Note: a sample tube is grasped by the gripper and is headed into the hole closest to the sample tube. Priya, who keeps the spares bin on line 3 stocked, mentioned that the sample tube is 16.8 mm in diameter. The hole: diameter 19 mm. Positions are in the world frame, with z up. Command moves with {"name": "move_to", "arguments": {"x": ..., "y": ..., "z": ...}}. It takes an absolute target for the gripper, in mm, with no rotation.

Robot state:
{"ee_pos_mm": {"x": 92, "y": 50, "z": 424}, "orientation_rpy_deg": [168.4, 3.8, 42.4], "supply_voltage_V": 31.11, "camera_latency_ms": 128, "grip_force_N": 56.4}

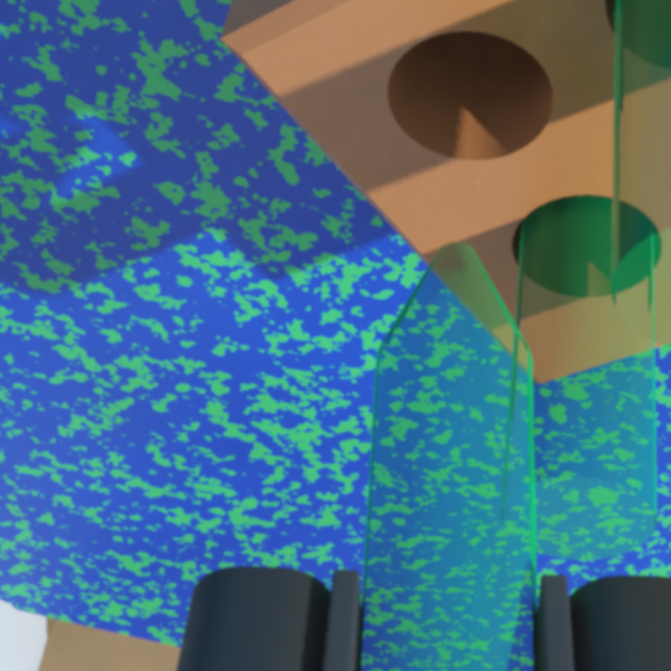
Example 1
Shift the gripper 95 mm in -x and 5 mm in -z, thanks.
{"name": "move_to", "arguments": {"x": -3, "y": 50, "z": 419}}

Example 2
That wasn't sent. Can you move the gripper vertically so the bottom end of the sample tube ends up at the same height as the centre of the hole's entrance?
{"name": "move_to", "arguments": {"x": 92, "y": 50, "z": 411}}
